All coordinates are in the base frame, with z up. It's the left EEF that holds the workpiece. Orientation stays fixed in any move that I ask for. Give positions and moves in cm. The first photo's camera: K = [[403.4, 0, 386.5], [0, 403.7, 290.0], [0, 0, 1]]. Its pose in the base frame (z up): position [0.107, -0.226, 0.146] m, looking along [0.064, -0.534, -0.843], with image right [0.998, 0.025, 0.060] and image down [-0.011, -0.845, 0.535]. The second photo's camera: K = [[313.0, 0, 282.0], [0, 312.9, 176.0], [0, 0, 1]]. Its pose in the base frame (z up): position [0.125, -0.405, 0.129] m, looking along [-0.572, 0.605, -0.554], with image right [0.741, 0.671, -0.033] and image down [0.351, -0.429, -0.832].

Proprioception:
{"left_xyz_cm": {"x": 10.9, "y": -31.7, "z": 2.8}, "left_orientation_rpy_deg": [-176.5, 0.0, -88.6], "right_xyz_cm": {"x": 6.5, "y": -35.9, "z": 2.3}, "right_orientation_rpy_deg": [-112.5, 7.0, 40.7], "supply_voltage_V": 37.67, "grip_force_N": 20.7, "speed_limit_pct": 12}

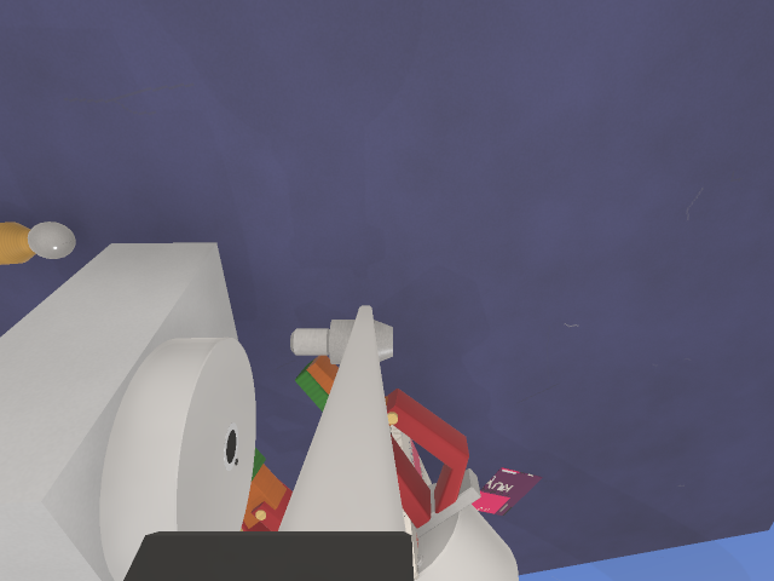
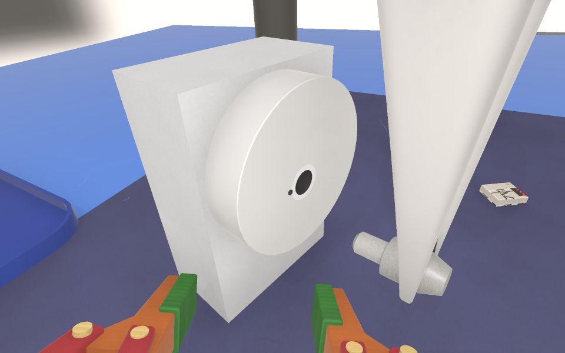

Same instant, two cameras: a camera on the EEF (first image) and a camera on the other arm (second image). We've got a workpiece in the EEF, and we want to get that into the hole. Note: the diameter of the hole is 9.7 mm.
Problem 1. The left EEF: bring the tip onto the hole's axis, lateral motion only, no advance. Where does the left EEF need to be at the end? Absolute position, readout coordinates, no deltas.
{"x": 10.9, "y": -33.2, "z": 5.9}
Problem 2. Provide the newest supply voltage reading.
37.67 V
